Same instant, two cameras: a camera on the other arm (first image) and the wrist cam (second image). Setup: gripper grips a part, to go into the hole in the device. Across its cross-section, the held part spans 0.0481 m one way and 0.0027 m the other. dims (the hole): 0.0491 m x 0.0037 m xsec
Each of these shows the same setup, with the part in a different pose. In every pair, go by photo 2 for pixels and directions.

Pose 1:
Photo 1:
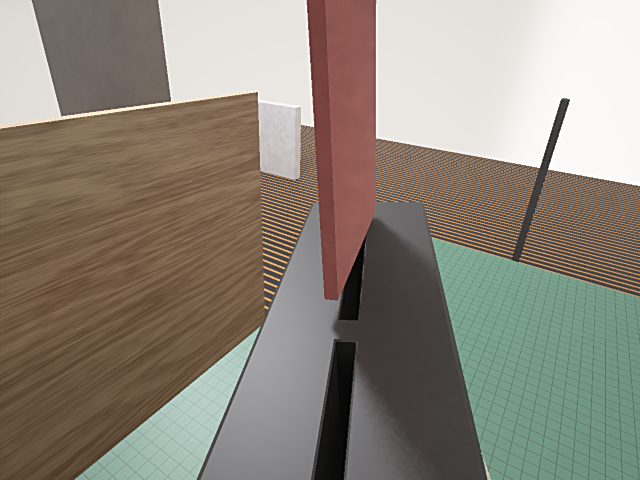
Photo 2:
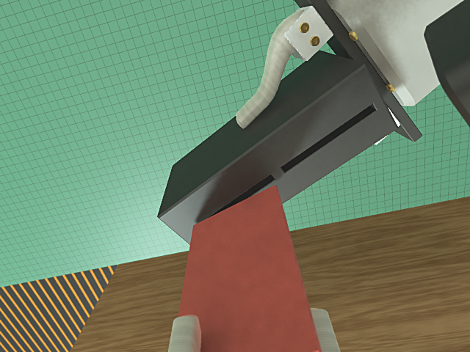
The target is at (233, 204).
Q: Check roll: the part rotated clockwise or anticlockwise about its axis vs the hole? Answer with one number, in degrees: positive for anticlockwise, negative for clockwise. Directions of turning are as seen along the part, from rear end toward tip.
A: -7
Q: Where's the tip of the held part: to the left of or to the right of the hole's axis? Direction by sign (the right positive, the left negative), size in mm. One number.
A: 0.1
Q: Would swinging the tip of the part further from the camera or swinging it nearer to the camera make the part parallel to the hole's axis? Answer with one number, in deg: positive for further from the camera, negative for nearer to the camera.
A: 1
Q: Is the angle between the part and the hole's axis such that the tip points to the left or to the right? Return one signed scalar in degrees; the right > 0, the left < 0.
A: 2
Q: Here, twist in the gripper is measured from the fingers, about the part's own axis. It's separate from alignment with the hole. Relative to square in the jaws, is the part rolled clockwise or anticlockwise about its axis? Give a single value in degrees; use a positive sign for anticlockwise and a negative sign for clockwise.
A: 27
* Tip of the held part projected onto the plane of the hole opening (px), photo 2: (233, 204)
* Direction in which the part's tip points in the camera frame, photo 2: [-0.02, -0.50, 0.87]

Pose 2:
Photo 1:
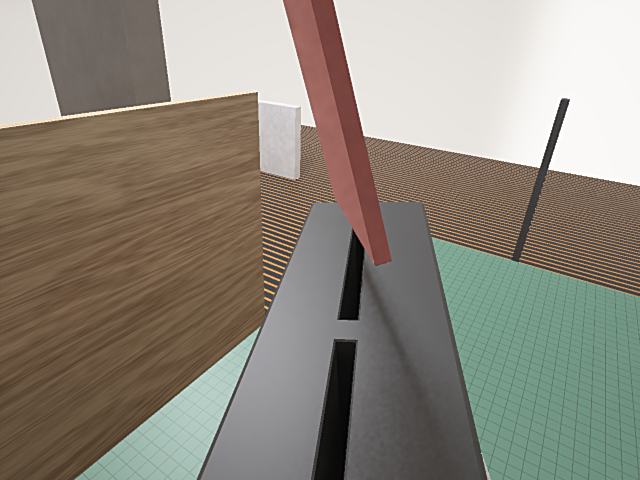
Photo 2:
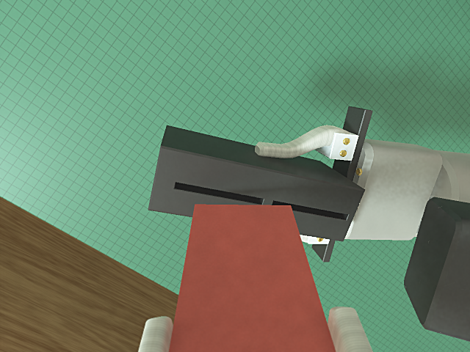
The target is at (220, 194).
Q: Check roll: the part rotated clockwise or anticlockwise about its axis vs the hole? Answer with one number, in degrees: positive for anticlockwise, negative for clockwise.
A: 15
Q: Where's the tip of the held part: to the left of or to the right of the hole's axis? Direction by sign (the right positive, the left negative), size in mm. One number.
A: 8.5
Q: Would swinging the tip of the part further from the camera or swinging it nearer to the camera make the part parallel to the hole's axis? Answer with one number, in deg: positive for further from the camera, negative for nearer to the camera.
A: 7
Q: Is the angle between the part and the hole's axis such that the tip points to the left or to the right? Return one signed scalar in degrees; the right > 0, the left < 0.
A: 12
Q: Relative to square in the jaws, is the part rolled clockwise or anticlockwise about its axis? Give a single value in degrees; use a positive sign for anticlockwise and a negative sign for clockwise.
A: -5
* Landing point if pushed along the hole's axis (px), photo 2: (238, 196)
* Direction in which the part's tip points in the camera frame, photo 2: [-0.02, -0.50, 0.87]

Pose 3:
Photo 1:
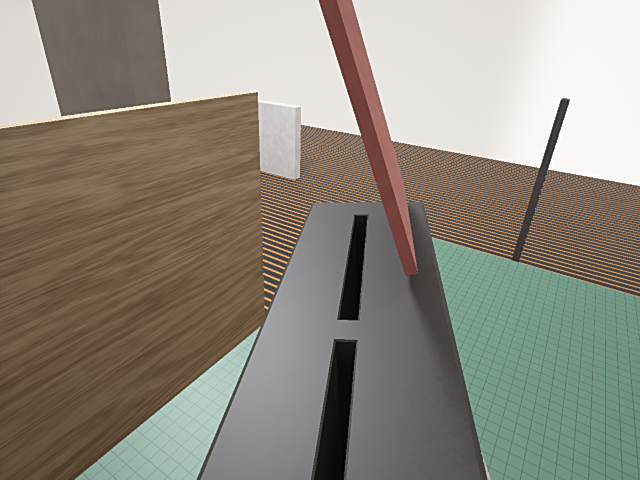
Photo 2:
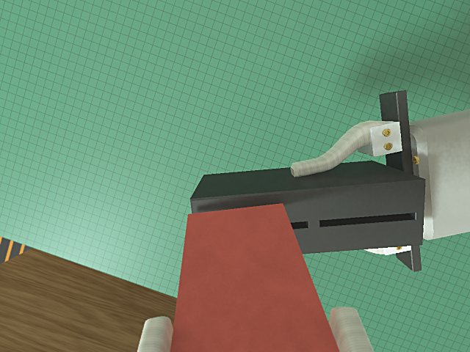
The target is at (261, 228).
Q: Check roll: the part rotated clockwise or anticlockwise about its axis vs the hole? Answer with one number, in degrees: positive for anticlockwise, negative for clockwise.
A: 1
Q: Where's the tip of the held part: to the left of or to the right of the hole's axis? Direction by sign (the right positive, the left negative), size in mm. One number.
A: -12.3
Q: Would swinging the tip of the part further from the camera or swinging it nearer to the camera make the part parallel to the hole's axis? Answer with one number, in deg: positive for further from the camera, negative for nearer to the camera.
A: 16
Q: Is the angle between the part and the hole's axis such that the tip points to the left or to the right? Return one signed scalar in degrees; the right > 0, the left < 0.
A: -3
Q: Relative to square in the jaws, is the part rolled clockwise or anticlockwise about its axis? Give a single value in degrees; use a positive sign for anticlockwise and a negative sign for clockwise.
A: 1
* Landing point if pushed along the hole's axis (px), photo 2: (235, 208)
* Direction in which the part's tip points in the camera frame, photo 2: [-0.07, -0.47, 0.88]

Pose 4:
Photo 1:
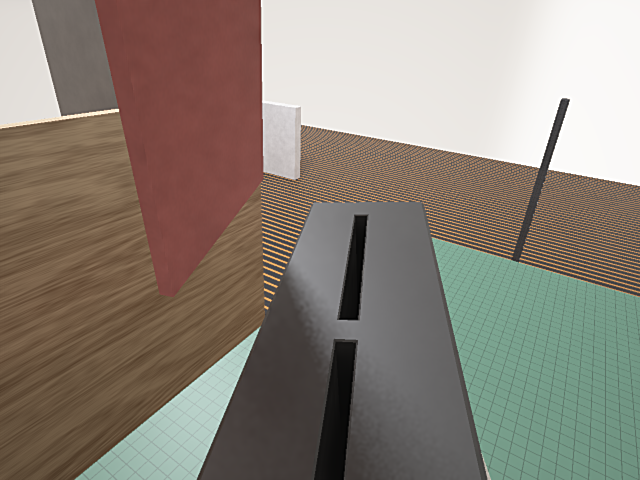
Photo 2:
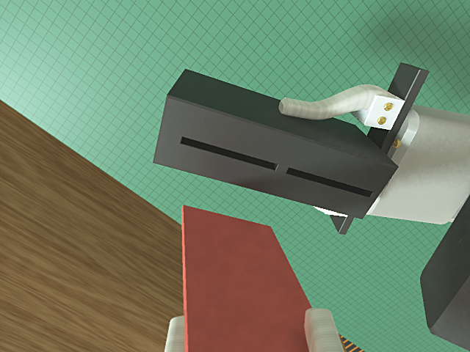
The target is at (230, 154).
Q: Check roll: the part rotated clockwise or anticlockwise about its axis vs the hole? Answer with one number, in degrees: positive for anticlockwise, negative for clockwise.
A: -4
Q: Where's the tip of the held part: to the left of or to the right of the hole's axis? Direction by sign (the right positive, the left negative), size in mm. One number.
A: -0.9
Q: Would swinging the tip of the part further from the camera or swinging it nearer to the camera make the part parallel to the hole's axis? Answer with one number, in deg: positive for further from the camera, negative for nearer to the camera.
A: -6
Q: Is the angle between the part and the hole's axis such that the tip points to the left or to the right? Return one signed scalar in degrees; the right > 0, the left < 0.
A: -9
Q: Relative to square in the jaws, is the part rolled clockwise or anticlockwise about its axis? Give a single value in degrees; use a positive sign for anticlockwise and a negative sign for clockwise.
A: -26
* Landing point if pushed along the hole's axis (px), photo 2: (228, 204)
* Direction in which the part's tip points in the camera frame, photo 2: [-0.18, -0.41, 0.90]

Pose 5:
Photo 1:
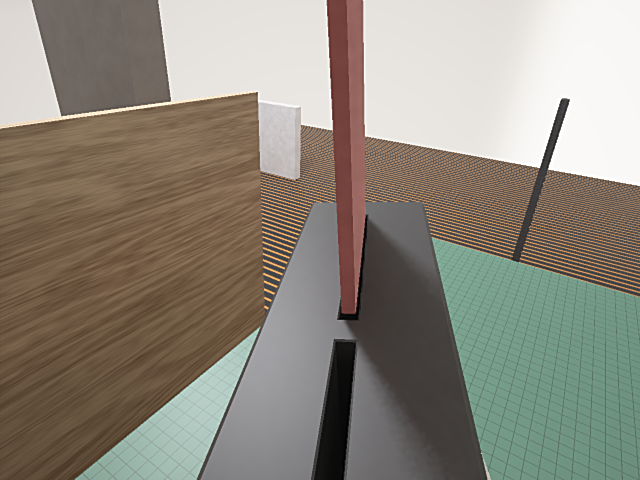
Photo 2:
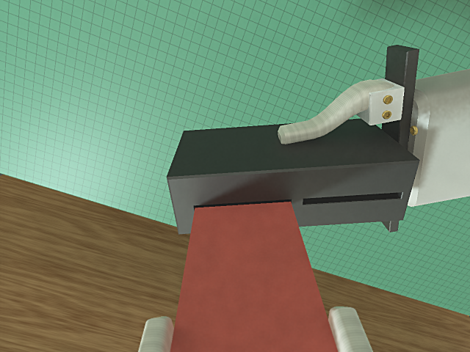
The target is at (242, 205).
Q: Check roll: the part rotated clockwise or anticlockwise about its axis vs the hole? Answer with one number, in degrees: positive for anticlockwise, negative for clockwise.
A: 0
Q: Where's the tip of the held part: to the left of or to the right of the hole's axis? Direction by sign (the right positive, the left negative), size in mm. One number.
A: 0.0
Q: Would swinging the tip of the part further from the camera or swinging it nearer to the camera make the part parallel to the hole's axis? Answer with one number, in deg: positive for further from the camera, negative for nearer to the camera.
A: 0
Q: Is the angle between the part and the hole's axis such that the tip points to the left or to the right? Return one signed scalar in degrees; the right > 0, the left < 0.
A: 0
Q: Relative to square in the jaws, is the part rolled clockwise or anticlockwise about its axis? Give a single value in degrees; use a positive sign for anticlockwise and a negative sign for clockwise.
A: 0
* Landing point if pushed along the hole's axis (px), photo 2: (242, 205)
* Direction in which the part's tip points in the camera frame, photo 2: [-0.02, -0.50, 0.87]
